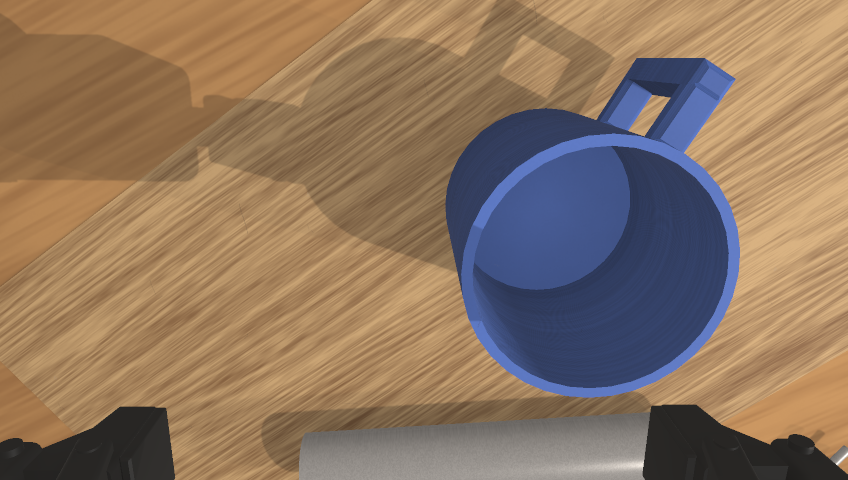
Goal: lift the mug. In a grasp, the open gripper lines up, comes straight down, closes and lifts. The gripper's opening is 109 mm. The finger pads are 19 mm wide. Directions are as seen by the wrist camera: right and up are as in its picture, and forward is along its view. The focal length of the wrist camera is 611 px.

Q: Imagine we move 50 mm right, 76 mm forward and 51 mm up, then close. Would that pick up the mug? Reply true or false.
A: true

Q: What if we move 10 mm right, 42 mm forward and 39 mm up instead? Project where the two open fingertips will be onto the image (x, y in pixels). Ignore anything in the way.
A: [263, 263] and [628, 264]

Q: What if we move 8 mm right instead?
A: [205, 442] and [678, 440]

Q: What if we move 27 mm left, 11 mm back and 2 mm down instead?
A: [22, 470] and [538, 467]

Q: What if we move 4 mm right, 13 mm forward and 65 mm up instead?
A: [208, 163] and [642, 165]

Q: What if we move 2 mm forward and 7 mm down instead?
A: [175, 468] and [642, 465]
